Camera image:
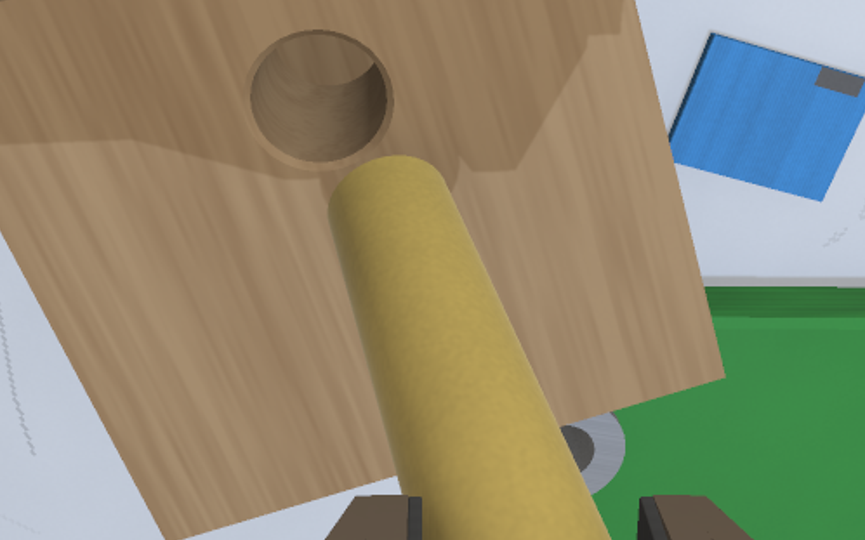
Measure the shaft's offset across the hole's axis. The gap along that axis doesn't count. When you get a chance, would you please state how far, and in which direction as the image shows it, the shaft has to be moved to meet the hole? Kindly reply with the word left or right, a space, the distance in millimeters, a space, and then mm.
left 9.1 mm

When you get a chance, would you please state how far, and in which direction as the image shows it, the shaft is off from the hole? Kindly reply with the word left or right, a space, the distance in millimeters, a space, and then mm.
right 9.1 mm

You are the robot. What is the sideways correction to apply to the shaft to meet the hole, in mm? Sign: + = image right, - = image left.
-9.1 mm

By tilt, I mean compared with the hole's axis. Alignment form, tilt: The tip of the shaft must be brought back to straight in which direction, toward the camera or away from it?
The tip must be brought back 12° away from the camera.

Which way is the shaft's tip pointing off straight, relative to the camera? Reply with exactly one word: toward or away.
toward

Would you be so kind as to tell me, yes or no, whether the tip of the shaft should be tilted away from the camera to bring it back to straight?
Yes

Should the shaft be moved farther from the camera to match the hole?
No

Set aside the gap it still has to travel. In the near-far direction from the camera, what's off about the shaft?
It's too far from the camera.

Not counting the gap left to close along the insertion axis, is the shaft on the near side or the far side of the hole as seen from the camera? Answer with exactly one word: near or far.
far

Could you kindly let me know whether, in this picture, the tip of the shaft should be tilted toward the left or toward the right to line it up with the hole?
The tip should be tilted toward the right.

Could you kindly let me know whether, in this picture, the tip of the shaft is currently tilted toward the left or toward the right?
The tip is tilted toward the left.

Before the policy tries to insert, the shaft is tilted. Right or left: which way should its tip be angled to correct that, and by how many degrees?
Right, 12 degrees
